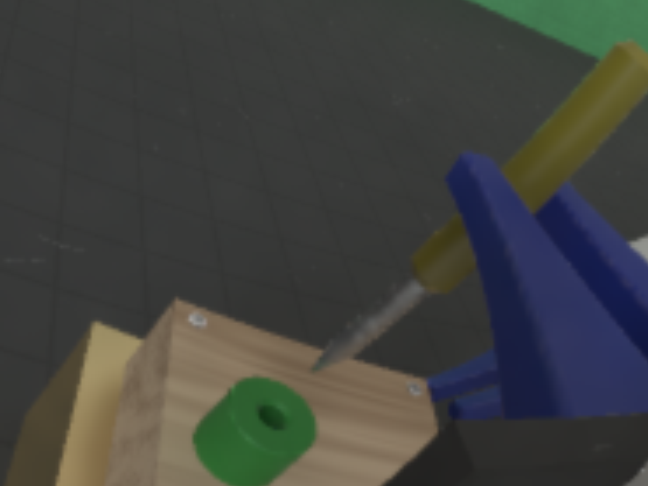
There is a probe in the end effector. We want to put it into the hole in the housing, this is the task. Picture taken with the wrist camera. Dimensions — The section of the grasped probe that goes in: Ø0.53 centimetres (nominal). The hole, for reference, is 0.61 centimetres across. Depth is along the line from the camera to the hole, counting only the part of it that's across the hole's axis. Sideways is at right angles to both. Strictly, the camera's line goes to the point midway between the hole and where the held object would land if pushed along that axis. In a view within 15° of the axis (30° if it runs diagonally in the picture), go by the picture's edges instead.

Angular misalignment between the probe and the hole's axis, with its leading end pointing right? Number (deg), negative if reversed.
-9
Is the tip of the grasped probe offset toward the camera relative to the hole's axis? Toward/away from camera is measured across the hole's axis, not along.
No
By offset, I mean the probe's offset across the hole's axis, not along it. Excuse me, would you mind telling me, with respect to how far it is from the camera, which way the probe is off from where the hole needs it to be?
Too far from the camera
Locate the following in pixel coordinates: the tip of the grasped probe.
(311, 371)
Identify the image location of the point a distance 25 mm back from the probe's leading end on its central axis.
(408, 292)
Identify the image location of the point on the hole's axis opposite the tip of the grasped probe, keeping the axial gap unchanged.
(303, 385)
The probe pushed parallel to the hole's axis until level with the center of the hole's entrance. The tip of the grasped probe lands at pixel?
(283, 400)
